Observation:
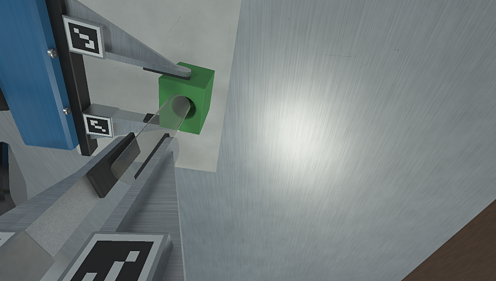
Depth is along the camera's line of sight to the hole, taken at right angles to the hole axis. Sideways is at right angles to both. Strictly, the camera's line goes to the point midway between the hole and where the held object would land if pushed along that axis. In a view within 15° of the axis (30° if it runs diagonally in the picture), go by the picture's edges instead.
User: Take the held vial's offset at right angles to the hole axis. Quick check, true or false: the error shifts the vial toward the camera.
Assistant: True
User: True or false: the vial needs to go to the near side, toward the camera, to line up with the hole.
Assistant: False
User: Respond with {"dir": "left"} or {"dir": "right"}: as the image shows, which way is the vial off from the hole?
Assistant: {"dir": "left"}
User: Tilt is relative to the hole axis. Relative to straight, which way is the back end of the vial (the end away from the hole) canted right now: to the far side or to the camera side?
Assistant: Far side
